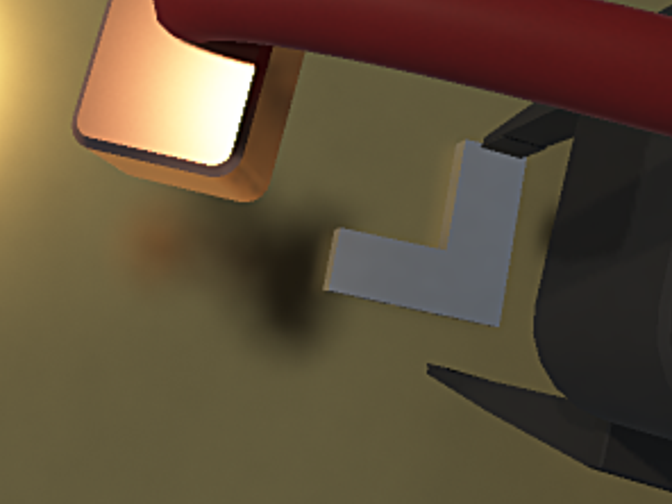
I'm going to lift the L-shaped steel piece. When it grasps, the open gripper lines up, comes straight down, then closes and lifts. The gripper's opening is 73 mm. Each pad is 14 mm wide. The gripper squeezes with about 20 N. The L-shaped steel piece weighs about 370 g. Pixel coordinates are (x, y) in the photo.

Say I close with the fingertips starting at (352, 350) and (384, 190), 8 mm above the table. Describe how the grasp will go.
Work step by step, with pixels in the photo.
Way in: clear.
The fingers overlap it by 6 mm from their tips.
Width at the pads: 27 mm
Once gripped, the pads press on it head-on.
Weight: about 370 g
Center of mass: (442, 247), 34 mm horizontally from the middle of where it's gripped
The pads can hold that.
Answer: It's held firmly, and lifts cleanly.
